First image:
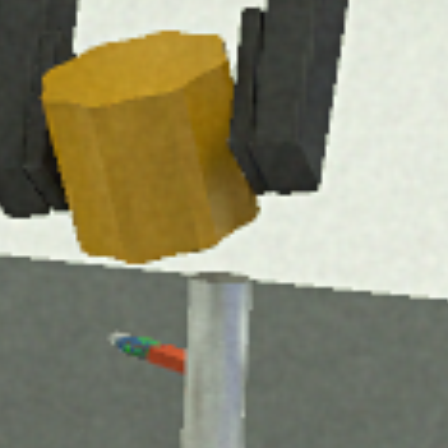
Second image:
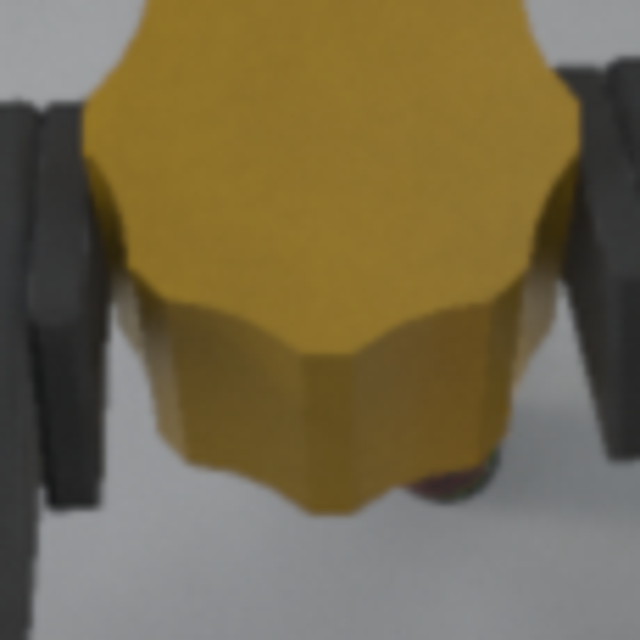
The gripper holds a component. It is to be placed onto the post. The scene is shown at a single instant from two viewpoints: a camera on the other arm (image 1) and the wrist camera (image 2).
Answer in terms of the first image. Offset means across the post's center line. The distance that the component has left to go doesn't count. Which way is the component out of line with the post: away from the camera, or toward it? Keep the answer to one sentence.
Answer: It is out of line away from the camera.
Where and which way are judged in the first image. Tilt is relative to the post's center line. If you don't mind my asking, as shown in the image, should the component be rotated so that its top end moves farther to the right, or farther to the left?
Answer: Its top end should move 14° farther to the right.
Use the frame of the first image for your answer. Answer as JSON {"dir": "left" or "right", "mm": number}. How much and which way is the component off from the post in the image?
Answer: {"dir": "left", "mm": 6}
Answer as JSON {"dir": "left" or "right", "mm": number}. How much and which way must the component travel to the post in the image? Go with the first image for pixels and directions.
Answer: {"dir": "right", "mm": 6}
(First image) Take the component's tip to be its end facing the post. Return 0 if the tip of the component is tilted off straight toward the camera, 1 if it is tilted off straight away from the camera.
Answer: 1
